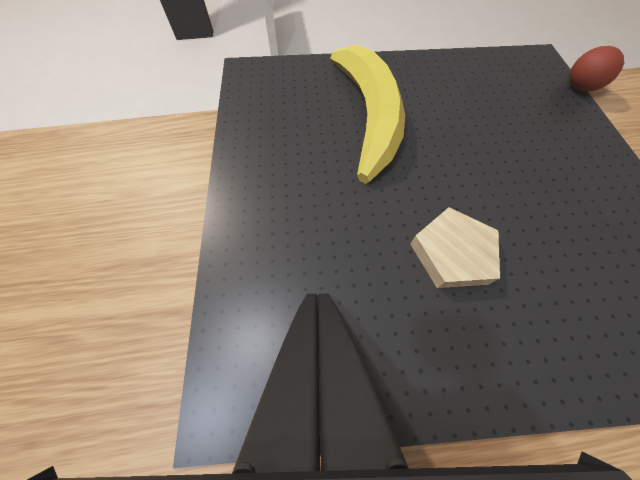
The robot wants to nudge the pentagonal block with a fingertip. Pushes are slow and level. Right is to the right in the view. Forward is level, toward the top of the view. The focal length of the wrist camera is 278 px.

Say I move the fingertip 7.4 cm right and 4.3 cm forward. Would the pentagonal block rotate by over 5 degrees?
Yes

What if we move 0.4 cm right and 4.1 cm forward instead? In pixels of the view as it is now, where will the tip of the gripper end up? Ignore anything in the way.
(324, 240)

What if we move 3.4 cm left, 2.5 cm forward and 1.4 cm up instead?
(260, 253)
